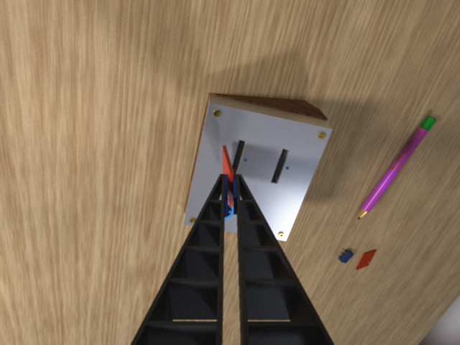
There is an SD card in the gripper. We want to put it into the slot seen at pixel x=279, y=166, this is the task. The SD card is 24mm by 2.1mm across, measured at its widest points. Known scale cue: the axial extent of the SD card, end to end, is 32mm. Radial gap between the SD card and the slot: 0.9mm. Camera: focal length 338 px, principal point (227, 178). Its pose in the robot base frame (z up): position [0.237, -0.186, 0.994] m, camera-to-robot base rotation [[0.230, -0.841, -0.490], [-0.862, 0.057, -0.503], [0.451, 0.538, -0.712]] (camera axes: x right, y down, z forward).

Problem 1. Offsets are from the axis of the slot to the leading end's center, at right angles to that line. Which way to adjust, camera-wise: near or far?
Far.

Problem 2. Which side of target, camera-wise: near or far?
Near.

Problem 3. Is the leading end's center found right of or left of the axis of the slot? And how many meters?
0.035 m left

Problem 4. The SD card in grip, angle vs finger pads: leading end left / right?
left

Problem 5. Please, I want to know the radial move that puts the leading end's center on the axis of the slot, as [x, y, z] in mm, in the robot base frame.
[0.5, -35.3, 16.8]

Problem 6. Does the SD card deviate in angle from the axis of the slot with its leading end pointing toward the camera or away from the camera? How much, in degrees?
3.3° toward

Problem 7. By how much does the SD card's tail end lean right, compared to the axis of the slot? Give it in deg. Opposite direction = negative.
5.5

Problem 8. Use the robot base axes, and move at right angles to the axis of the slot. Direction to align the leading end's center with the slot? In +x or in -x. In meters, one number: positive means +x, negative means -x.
0.000

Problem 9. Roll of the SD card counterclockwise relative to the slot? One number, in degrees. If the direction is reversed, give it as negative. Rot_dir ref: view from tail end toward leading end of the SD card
13.3

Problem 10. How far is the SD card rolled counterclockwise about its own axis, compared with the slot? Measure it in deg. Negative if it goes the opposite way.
13.3

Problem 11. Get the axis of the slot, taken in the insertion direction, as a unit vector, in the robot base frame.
[0.00, -0.43, -0.90]

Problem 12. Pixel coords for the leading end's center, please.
(224, 162)

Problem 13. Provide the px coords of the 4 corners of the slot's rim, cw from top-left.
(283, 149), (288, 150), (276, 182), (271, 182)

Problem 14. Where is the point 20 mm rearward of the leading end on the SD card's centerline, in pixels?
(228, 178)

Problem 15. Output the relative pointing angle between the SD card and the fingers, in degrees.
8.8

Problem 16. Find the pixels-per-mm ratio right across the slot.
1.5

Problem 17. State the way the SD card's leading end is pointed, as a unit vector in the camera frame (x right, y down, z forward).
[-0.14, -0.53, 0.83]

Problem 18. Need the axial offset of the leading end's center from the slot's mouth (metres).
0.008

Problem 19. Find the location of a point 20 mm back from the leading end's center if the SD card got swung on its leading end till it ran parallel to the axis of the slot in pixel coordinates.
(225, 177)

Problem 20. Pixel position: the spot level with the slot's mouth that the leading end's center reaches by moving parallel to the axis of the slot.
(223, 156)
